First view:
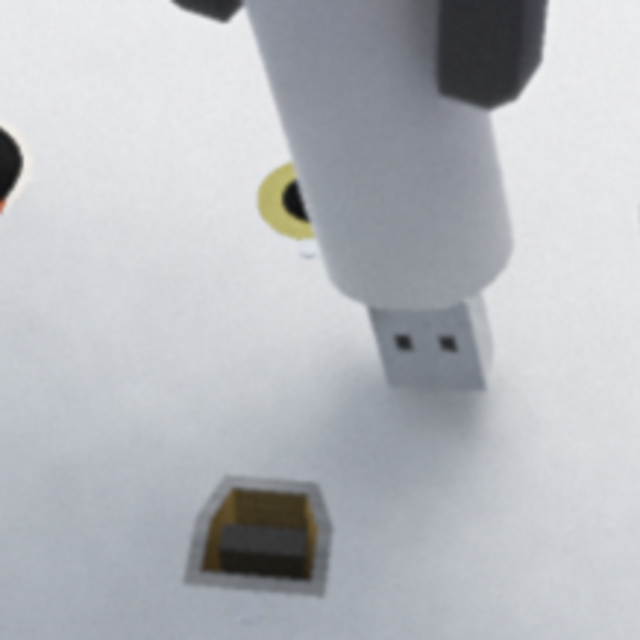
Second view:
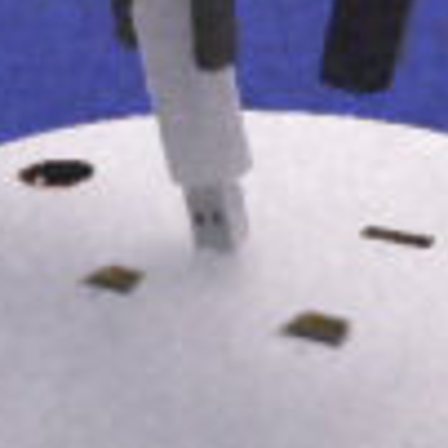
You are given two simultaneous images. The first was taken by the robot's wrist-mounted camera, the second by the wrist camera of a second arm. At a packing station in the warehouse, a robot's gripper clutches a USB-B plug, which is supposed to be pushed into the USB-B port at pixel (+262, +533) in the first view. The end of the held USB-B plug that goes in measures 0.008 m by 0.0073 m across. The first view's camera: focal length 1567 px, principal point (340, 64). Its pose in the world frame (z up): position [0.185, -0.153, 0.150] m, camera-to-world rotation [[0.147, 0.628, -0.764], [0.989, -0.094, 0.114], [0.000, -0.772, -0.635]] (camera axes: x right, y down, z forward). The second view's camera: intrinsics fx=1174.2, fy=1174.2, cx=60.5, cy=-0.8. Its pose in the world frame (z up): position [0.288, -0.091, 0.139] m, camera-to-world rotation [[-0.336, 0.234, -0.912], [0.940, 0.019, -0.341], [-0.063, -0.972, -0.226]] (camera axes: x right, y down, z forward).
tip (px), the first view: (445, 355)
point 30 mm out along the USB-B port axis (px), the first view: (247, 254)
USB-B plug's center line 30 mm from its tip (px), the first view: (374, 69)
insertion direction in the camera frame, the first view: [0.00, 0.77, 0.64]
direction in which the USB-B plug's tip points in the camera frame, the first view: [0.21, 0.78, 0.60]
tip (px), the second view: (227, 242)
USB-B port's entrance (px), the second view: (115, 278)
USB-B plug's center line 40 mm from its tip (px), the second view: (176, 17)
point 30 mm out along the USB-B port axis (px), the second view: (105, 109)
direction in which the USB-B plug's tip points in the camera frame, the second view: [0.23, 0.97, 0.10]
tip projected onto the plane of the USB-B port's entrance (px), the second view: (227, 255)
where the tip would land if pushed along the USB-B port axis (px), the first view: (444, 375)
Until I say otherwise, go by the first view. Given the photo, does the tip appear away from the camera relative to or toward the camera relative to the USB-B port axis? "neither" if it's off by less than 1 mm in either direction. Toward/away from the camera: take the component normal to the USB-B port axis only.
away
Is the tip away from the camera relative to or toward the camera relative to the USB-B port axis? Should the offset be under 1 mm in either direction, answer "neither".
away
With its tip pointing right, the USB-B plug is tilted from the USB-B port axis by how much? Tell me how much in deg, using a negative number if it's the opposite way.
+12
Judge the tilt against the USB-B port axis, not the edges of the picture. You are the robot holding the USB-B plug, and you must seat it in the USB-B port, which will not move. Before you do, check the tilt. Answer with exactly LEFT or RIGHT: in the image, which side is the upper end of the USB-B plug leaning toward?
LEFT
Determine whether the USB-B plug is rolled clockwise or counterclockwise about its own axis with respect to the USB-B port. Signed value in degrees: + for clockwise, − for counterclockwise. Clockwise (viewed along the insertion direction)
+7
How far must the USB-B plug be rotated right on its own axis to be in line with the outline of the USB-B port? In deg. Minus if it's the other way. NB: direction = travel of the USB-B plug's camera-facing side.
+7
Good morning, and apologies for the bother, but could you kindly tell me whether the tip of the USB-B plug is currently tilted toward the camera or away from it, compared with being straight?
Toward
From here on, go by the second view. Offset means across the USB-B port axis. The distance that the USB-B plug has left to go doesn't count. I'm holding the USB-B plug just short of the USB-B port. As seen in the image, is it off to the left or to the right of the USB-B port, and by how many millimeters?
To the right, 19.2 mm
